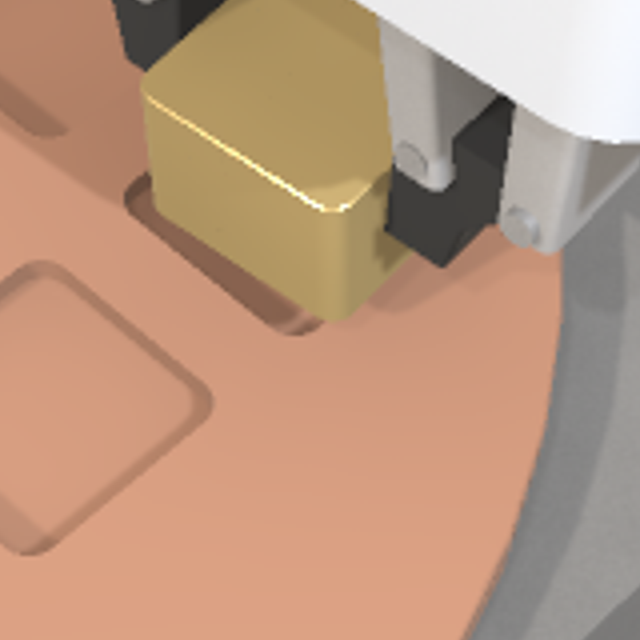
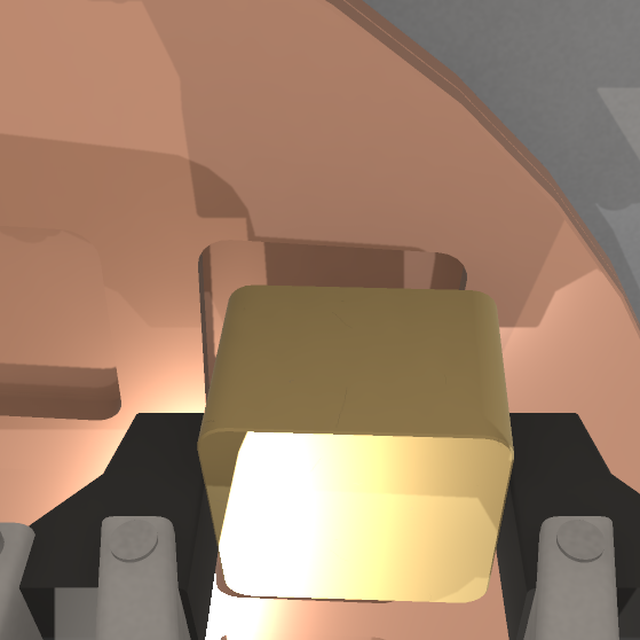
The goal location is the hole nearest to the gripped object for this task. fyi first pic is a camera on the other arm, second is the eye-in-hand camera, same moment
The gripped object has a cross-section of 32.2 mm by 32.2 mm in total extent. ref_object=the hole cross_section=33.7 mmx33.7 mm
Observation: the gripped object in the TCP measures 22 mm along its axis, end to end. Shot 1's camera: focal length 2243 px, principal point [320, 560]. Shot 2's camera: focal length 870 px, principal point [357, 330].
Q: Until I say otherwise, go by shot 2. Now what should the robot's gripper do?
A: Swing the gripped object's rear end 2° right and 2° closer to the camera, pivoting on its leading end. Roll it 4° clockwise, as seen from its rear end. Move the gripped object 4.5 mm left. Then slide it straight in.

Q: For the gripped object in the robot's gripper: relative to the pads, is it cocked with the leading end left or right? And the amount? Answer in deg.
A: Right, 2°

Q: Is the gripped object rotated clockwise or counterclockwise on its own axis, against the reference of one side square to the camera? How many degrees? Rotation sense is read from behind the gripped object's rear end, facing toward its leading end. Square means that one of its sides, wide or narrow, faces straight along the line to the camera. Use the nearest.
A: Counterclockwise, 2°
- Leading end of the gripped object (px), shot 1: [319, 188]
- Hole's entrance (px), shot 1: [291, 199]
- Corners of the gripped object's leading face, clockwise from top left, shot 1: [143, 203], [302, 56], [493, 173], [337, 331]
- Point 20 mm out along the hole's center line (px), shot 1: [296, 96]
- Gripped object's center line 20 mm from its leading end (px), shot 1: [317, 82]
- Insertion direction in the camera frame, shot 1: [-0.04, 0.50, 0.86]
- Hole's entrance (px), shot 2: [328, 347]
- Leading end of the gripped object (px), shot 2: [361, 380]
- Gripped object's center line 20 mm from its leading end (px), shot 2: [355, 509]
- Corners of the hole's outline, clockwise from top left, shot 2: [196, 237], [472, 254], [435, 437], [207, 426]
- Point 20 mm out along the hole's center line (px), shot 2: [323, 463]
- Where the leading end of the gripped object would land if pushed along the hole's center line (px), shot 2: [361, 348]
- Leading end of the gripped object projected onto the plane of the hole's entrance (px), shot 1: [317, 218]
